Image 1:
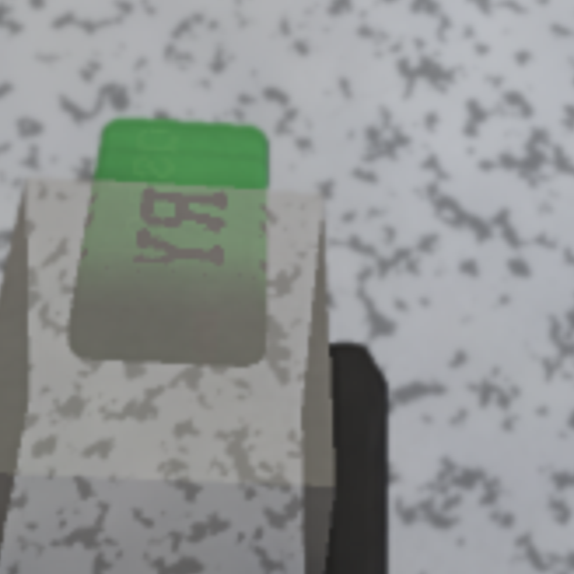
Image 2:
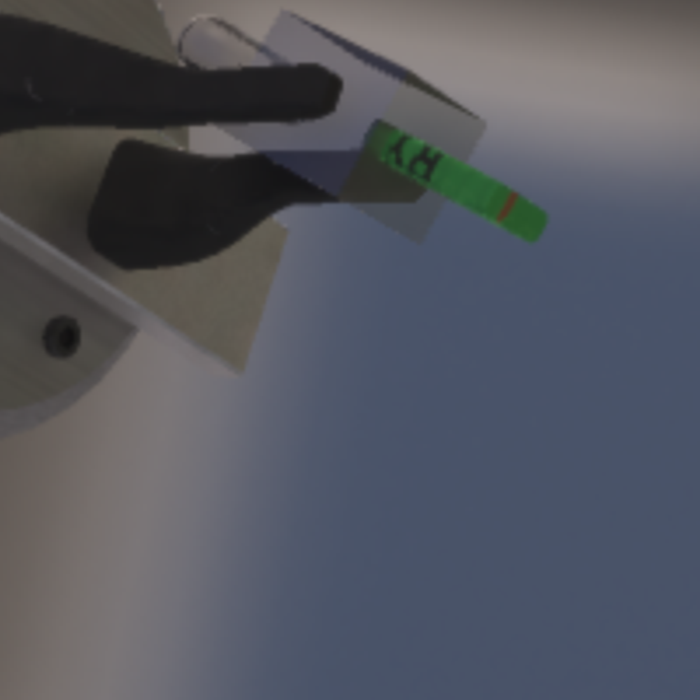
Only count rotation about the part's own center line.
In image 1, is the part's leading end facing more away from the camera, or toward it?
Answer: away
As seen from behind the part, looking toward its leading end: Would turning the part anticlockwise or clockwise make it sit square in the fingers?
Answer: anticlockwise
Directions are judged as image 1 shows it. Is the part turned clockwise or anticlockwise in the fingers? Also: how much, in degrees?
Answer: clockwise, 5.9 degrees
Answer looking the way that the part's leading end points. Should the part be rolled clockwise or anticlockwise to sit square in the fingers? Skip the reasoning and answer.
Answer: anticlockwise
